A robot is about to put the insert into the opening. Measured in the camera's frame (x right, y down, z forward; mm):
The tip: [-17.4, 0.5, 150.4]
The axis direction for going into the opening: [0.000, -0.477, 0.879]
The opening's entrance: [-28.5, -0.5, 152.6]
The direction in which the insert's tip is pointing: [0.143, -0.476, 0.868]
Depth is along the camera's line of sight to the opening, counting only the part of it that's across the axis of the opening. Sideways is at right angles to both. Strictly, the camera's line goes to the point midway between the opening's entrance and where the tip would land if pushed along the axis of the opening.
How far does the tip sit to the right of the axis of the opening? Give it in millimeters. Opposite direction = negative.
+10.6
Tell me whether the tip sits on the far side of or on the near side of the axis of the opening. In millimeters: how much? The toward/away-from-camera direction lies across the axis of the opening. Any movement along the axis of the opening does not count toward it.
Near side, 3.5 mm
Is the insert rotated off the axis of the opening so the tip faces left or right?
Right
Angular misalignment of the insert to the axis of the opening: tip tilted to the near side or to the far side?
Near side
